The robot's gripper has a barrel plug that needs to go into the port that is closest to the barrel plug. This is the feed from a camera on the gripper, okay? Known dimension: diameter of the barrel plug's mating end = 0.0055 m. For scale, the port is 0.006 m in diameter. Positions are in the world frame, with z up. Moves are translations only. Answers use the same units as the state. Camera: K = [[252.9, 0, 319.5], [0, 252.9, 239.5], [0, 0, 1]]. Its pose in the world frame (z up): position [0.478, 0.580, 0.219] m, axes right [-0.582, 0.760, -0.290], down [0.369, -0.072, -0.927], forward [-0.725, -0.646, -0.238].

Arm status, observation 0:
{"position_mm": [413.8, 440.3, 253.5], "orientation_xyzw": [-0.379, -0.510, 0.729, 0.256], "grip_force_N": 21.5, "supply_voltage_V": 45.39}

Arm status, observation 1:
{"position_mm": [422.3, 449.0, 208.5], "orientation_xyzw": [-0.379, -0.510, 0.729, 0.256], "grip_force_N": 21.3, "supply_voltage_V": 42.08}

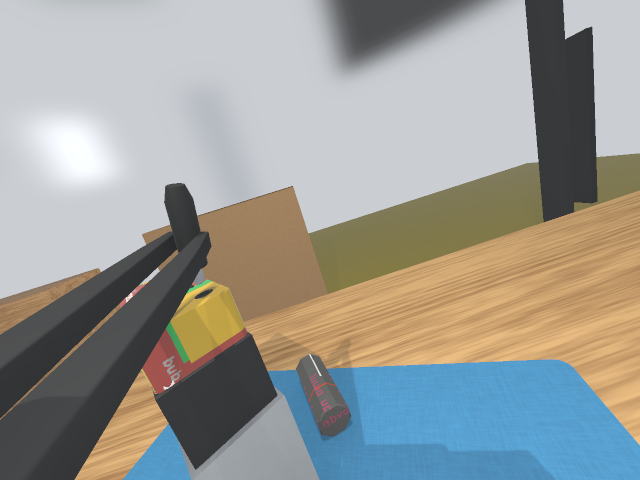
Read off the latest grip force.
21.3 N
